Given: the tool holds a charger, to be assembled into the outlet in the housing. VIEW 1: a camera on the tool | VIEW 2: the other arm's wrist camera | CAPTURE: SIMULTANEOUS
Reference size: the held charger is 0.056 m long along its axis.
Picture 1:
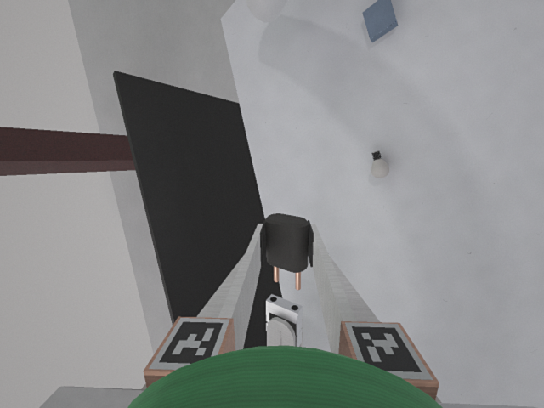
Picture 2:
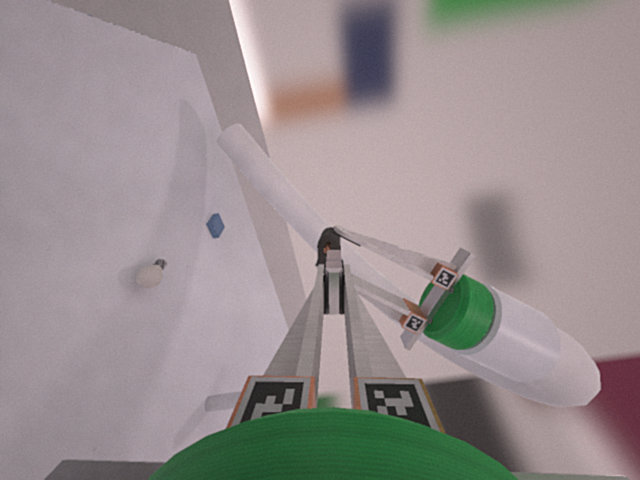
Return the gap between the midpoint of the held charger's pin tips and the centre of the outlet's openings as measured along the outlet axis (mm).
13.6 mm
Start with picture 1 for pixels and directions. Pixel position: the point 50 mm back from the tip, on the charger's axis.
(286, 225)
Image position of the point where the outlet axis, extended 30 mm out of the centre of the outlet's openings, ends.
(283, 269)
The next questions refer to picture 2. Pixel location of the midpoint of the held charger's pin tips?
(326, 262)
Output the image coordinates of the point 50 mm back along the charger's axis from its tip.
(330, 245)
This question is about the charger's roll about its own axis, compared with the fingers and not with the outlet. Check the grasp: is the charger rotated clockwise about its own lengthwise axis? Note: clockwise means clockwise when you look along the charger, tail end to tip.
yes
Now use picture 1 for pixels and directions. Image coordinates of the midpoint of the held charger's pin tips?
(287, 284)
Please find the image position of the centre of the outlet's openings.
(283, 303)
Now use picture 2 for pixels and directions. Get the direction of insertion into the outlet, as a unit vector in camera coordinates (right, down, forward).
[-0.03, 0.23, -0.97]
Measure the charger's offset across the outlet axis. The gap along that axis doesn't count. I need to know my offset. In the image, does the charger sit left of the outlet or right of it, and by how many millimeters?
Left of it, 5.1 mm
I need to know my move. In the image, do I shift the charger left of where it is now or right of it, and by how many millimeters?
Right of it, 5.1 mm
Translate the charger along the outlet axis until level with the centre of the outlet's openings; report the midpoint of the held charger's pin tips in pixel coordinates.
(326, 269)
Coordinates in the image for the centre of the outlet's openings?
(333, 269)
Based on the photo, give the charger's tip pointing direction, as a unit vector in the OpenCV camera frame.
[-0.07, 0.22, -0.97]
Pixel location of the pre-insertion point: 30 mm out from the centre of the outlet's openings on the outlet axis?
(333, 255)
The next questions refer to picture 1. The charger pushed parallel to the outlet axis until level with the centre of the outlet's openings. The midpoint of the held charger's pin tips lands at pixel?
(287, 299)
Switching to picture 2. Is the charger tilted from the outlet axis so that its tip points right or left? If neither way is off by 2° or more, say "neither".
left
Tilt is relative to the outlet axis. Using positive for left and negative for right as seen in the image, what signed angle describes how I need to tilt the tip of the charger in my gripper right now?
-3°
